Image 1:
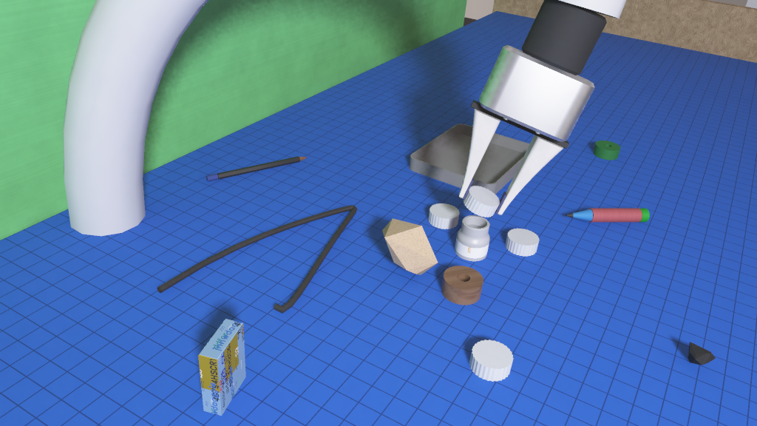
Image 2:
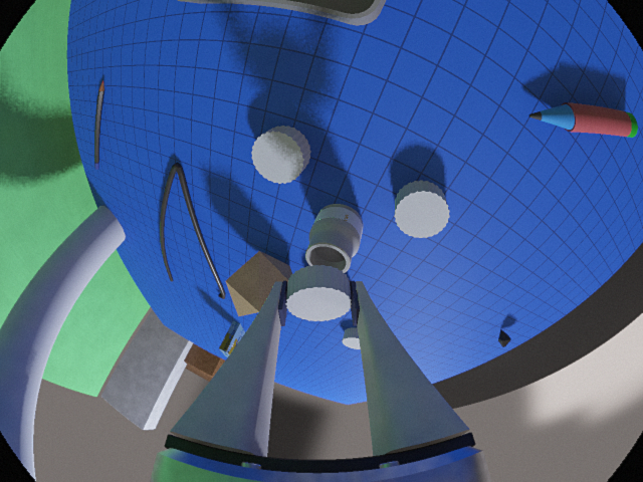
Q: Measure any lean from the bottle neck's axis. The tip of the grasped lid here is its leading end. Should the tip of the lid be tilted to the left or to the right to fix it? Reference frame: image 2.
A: The tip should be tilted to the right.
